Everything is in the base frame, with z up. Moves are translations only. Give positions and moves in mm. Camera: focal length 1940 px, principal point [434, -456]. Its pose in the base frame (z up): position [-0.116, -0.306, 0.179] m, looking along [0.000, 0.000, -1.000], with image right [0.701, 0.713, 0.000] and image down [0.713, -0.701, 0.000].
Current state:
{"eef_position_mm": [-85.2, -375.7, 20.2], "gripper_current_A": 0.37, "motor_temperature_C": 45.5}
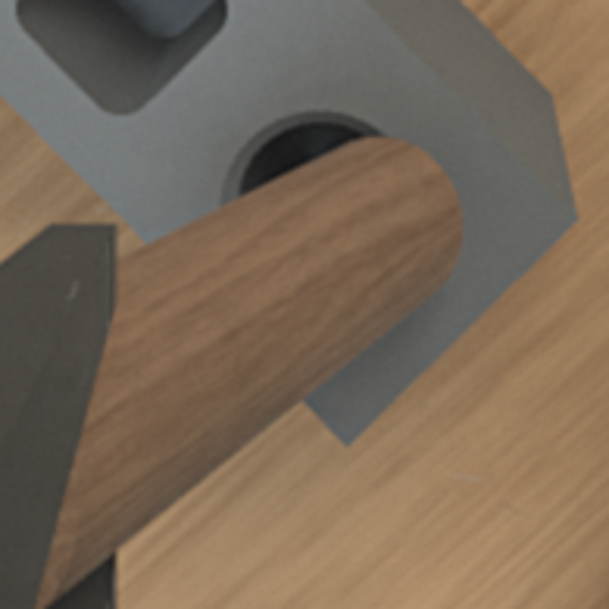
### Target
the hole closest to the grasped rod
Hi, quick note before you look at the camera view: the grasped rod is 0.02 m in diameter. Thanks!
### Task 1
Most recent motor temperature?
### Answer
45.5 C
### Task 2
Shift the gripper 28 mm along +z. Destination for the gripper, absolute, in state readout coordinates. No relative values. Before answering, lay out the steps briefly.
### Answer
Now at [-85.2, -375.7, 20.2]
Move by [0.0, 0.0, 28.0]
x: -85.2 + 0.0 = -85.2
y: -375.7 + 0.0 = -375.7
z: 20.2 + 28.0 = 48.2
So: [-85.2, -375.7, 48.2]
